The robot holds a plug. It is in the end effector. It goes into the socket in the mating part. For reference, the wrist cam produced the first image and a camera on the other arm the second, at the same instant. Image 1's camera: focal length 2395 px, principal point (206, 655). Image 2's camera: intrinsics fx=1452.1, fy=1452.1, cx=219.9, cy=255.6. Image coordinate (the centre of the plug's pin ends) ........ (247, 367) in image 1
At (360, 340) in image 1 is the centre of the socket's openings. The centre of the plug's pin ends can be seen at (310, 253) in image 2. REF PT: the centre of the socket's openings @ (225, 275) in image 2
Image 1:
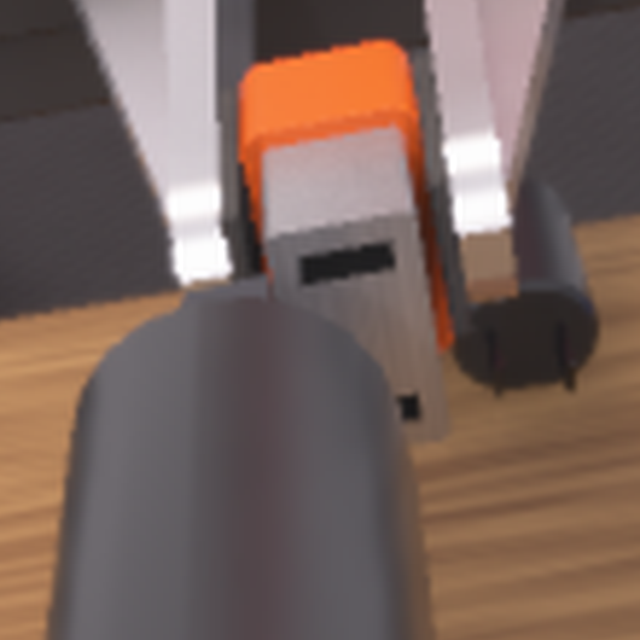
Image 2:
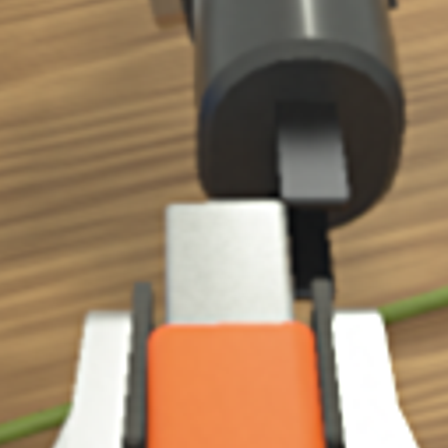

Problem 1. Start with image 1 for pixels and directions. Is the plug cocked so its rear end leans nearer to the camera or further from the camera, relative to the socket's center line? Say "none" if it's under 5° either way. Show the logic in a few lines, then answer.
If it were straight, the plug would be seen about 26° from end-on
It's seen about 27° from end-on
Its rear end leans 27 - 26 = 1° further from the camera, so its tip points nearer to the camera
Answer: none
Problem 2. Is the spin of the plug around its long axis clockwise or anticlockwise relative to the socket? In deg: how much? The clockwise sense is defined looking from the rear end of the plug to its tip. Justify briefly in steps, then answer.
Across its tip, its midline runs from (205, 376) to (288, 358)
Matched to the socket, that would run from (205, 374) to (289, 360)
So it's rolled about 3° anticlockwise
Answer: anticlockwise, 3°
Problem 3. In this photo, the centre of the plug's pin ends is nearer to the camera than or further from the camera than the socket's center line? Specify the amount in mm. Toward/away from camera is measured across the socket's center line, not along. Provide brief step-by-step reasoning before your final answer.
Image 1: tip at (247, 367), socket at (360, 340)
Image 2: tip at (310, 253), socket at (225, 275)
Let g be the gap along the axis, d the offset away from image 1's camera, and s the offset to the right in image 1
s ≈ -8.5 mm
In image 1 it looks 1.0 mm out along the axis: 0.44 g + 0.9 d + 0.05 s = 1.0
In image 2 it looks 1.8 mm out along the axis: 0.71 g - 0.71 d - 0.07 s = 1.8
Solving: g = 2.2 mm, d = 0.5 mm
Answer: further, 0.5 mm
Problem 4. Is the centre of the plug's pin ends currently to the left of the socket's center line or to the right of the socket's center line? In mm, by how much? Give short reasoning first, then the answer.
Tip at (247, 367), socket at (360, 340)
Gap along the axis ≈ 2.2 mm
Pushed straight in, it lands at (247, 354)
Its miss has a component of 114.1 px to the left
Scale that way ≈ 13.41 px/mm
Offset = 114.1 / 13.41 = 8.5 mm
Answer: left, 8.5 mm
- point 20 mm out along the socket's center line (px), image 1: (374, 470)
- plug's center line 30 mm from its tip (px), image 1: (247, 581)
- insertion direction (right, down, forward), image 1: [0.01, -0.55, 0.84]
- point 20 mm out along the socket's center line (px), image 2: (219, 145)
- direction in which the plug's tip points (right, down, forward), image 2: [0.02, 0.69, -0.72]
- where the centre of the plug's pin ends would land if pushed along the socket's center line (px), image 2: (311, 269)
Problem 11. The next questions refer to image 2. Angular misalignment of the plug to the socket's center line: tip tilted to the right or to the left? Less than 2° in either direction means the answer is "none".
none
